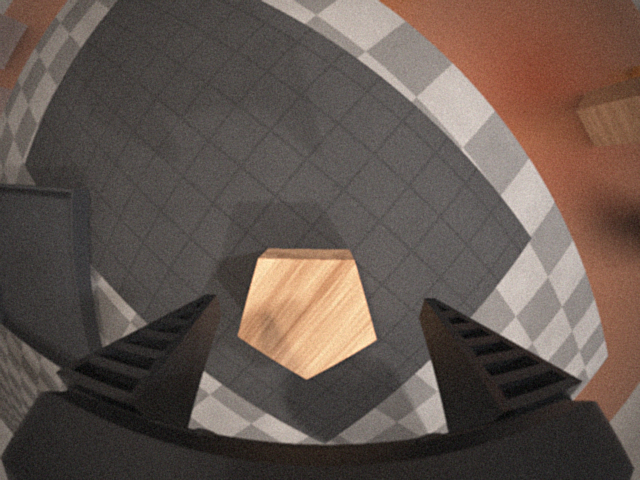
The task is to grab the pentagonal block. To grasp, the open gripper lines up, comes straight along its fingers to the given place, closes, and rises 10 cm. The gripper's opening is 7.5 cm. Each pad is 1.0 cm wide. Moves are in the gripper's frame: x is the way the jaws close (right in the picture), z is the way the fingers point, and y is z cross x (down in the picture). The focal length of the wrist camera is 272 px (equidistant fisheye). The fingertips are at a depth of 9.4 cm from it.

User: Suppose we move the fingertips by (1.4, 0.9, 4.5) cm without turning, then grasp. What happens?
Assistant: A finger hits the pentagonal block on the way in.

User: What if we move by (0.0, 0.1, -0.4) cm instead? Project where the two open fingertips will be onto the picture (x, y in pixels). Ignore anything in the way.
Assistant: (216, 314) and (424, 317)

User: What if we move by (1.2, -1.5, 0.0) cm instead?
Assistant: (244, 271) and (460, 272)

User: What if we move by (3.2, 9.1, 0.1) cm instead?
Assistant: (308, 424) and (431, 416)

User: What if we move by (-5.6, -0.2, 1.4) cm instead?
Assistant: (124, 272) and (273, 282)
